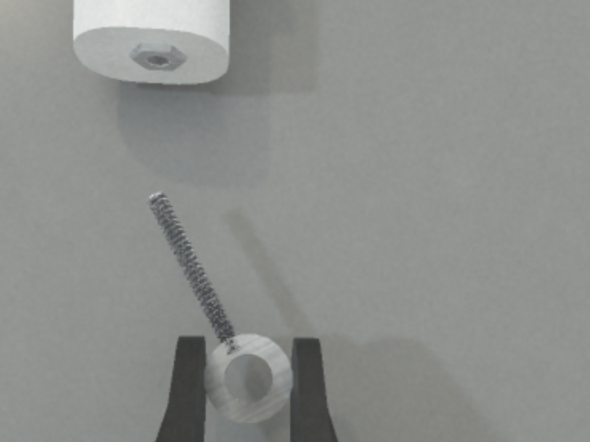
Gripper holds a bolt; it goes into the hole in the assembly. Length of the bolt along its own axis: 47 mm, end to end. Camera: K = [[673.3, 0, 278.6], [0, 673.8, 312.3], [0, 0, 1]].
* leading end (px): (155, 196)
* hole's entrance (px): (158, 61)
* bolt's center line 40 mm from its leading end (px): (251, 384)
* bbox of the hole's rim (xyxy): [146, 56, 169, 65]
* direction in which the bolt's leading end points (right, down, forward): [-0.46, -0.88, 0.09]
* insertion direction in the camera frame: [0.02, -1.00, 0.05]
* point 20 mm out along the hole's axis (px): (155, 165)
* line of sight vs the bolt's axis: 71°
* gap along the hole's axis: 2.54 cm
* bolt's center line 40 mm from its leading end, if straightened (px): (150, 408)
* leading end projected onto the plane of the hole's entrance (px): (158, 65)
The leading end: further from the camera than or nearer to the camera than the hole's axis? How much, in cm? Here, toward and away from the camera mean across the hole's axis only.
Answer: further, 0.17 cm
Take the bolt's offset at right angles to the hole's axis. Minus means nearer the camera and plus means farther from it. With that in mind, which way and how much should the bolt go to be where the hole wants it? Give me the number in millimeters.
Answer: -1.7 mm
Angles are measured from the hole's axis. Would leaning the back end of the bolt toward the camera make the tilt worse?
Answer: Yes
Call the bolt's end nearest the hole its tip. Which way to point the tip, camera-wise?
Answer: Toward the camera.
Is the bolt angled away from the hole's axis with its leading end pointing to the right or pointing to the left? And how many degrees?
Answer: left, 27°
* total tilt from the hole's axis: 29°
